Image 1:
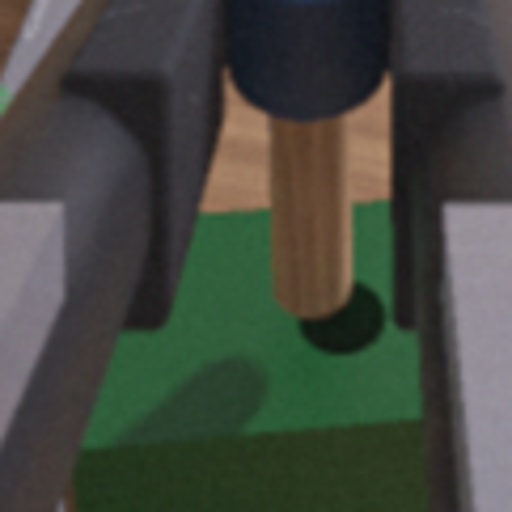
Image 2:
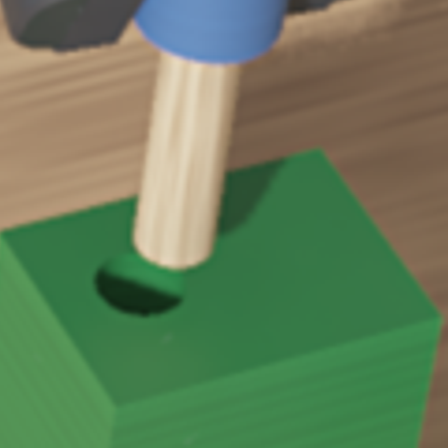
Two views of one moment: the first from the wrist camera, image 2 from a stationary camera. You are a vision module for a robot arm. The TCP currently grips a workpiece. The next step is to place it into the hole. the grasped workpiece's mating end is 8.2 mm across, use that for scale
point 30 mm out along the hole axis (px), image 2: (171, 72)
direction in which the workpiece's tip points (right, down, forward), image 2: [-0.21, 0.74, 0.63]
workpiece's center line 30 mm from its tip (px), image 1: (309, 77)
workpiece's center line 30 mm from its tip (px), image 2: (205, 28)
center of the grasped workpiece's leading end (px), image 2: (173, 242)
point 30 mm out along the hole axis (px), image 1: (342, 113)
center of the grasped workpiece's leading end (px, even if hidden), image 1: (311, 287)
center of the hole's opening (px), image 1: (341, 316)
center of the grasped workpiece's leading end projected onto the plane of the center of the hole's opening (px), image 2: (168, 277)
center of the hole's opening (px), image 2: (140, 284)
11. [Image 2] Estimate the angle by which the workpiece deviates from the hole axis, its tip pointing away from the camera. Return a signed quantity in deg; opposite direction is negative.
0
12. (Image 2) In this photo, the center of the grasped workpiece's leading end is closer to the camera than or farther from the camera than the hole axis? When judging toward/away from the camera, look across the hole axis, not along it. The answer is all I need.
farther
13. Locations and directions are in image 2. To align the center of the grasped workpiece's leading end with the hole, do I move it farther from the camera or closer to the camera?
closer
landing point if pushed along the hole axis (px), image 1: (311, 318)
